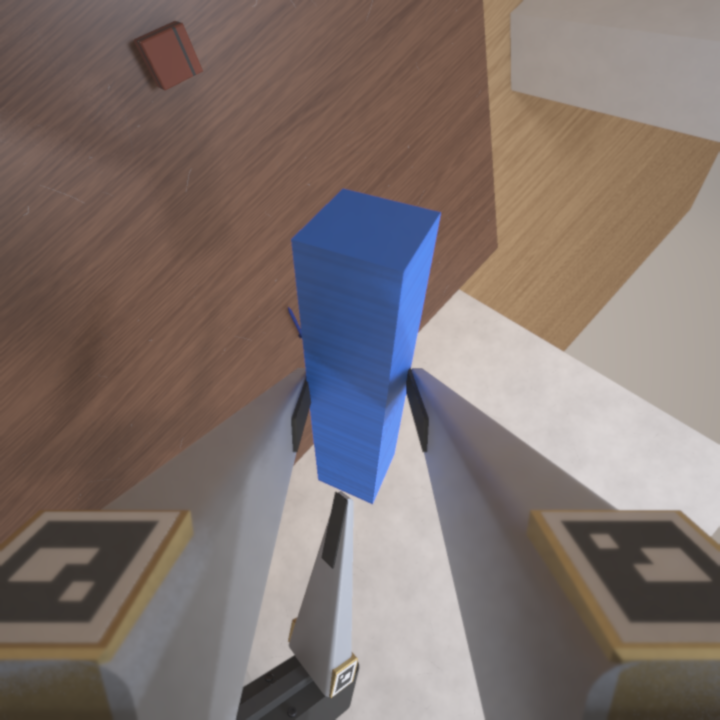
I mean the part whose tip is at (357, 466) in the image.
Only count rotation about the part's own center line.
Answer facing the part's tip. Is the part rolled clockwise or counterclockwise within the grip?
counterclockwise

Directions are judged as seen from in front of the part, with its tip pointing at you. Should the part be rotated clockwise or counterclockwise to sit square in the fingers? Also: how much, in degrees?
clockwise, 24°
